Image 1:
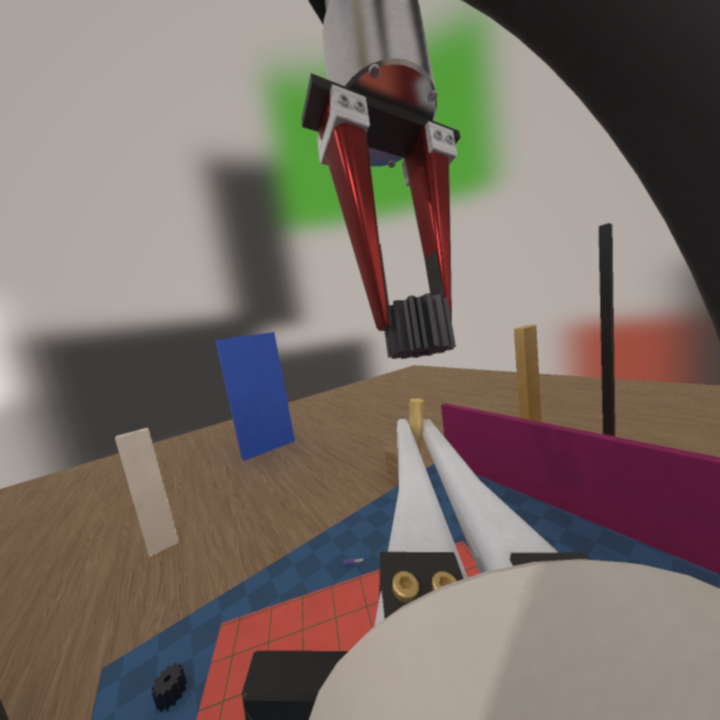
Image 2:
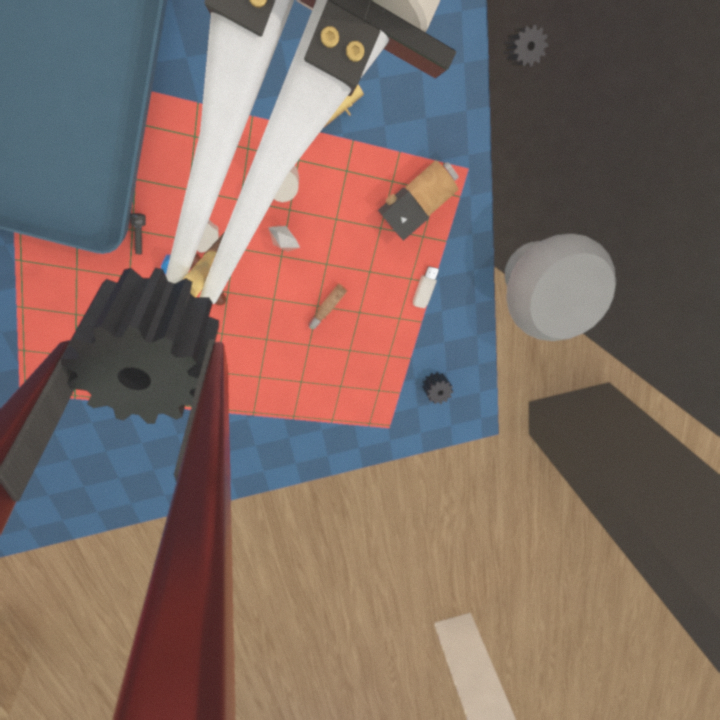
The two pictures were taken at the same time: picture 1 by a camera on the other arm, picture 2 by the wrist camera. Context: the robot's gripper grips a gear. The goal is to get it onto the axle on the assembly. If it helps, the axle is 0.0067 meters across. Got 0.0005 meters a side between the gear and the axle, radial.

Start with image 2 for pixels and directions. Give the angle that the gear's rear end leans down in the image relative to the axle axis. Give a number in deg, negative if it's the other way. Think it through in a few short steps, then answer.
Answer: Leading end at (158, 317)
20 mm back along its center line: (138, 368)
If it were straight, that would be at (134, 345)
The difference has a component of 25.1 px down in the image
At about 3.89 px/mm, that's 25.1 / 3.89 = 6.5 mm
Its rear end leans asin(6.5 / 20) = 19° that way, so its leading end points up in the image
Answer: +19
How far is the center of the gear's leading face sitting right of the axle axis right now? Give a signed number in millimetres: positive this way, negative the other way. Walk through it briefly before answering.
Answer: Leading end at (158, 317), axle at (184, 293)
Gap along the axis ≈ 23.8 mm
Pushed straight on, it lands at (179, 292)
Its miss has a component of 4.7 px left
Scale that way ≈ 3.26 px/mm
Offset = 4.7 / 3.26 = 1.4 mm
Answer: -1.4
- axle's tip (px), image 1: (416, 400)
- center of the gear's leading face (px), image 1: (421, 352)
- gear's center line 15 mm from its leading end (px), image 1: (416, 323)
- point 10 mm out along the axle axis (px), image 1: (417, 380)
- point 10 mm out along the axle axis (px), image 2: (176, 303)
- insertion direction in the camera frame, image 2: [-0.06, -0.40, 0.92]
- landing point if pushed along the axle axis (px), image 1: (419, 400)
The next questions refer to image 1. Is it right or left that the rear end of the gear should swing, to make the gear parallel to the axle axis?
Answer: right
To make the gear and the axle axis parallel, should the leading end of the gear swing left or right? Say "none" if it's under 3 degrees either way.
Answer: left
